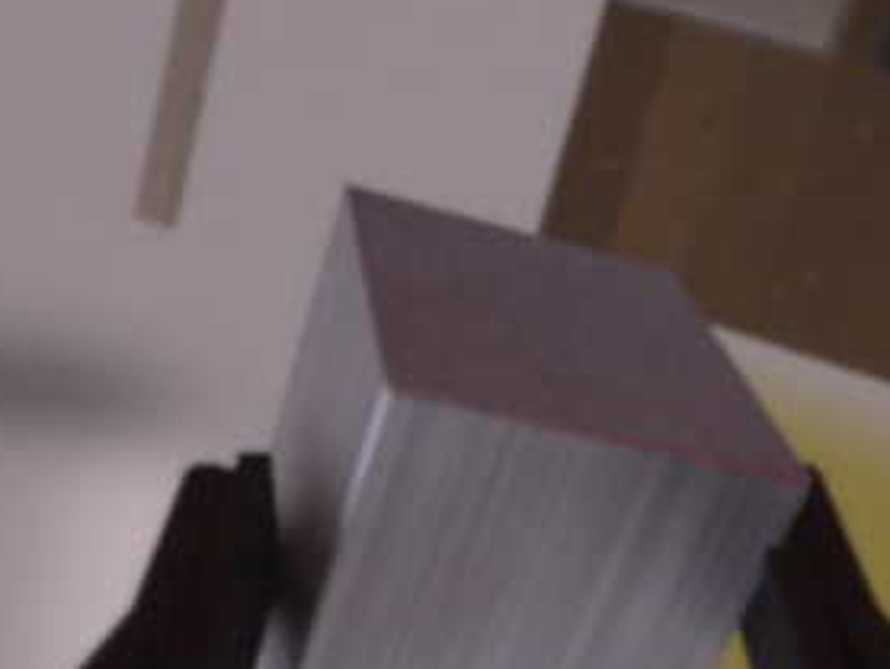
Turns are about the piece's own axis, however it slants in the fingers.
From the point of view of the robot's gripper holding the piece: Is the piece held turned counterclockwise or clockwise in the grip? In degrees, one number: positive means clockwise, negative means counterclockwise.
18.7
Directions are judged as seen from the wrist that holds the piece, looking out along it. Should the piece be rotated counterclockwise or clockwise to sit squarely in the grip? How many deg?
18.7° counterclockwise
